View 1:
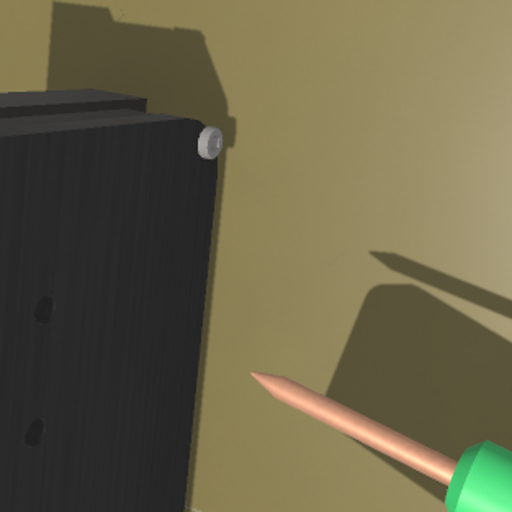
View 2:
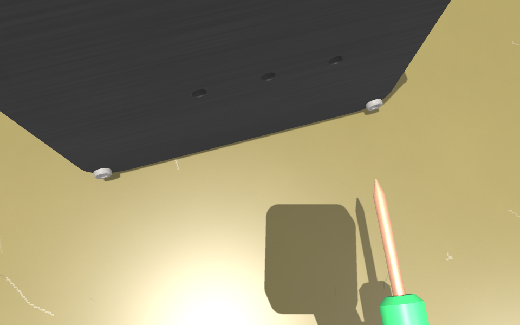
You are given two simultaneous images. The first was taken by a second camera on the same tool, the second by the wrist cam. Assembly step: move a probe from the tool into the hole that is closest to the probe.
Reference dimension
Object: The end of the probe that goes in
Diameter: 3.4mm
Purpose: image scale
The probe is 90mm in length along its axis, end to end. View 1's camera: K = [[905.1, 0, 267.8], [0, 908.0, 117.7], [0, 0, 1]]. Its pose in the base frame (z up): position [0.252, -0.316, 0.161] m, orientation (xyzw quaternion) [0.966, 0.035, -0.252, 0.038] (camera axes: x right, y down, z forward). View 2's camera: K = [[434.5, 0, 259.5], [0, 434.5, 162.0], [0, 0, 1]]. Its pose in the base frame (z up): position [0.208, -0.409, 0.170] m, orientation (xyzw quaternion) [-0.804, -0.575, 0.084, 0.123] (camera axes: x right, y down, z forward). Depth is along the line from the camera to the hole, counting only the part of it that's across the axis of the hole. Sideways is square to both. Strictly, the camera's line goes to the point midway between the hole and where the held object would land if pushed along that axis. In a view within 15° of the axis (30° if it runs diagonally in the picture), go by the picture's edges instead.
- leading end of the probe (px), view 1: (251, 372)
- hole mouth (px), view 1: (45, 309)
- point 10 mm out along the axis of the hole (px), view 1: (91, 325)
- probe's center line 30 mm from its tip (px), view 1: (438, 466)
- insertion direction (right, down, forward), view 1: [-0.87, -0.15, 0.48]
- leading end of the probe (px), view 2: (375, 179)
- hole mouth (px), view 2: (335, 60)
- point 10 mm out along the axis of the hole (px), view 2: (345, 88)
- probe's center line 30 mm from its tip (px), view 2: (397, 285)
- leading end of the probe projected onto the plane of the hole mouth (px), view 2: (334, 64)
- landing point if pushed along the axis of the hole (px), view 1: (54, 307)
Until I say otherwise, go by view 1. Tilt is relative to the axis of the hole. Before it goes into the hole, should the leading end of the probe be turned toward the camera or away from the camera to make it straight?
away
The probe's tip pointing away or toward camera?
toward
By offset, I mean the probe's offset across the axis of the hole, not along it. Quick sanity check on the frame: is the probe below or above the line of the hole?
Above
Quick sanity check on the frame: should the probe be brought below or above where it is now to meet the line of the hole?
Below
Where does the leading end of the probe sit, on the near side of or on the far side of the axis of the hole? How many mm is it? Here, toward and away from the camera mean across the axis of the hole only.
far side, 2.0 mm
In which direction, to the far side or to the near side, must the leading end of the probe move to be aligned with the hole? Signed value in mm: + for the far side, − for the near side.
-2.0
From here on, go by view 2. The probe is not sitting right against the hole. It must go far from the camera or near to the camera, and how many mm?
Near to the camera, by 2.1 mm.
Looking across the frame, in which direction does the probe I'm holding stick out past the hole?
To the left.
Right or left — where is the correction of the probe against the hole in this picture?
Right
